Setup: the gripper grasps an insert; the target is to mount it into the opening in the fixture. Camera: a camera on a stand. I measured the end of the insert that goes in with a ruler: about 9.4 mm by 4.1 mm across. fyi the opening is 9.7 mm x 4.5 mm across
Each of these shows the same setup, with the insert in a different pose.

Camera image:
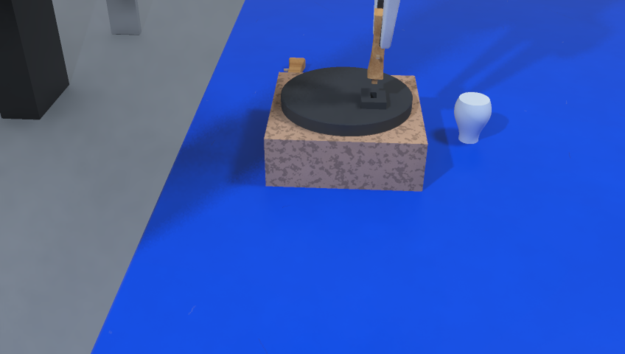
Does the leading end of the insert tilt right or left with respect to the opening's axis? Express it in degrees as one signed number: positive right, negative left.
-3

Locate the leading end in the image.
[374, 81]

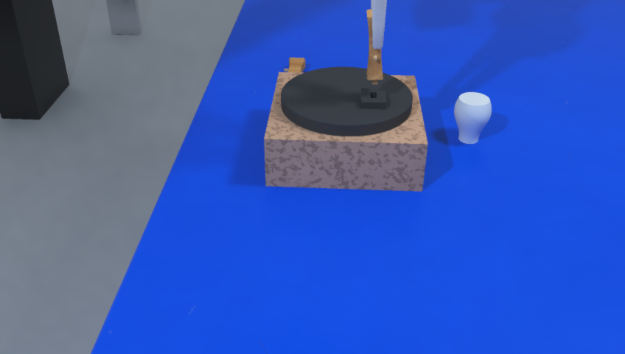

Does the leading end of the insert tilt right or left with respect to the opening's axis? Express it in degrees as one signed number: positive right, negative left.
3

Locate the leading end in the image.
[374, 81]

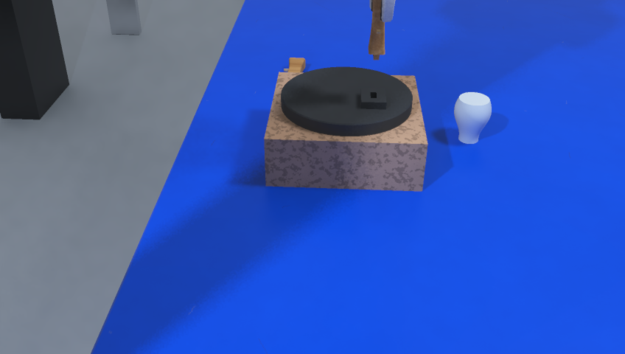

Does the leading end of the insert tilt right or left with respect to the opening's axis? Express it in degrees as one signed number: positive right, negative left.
0

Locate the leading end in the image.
[376, 57]
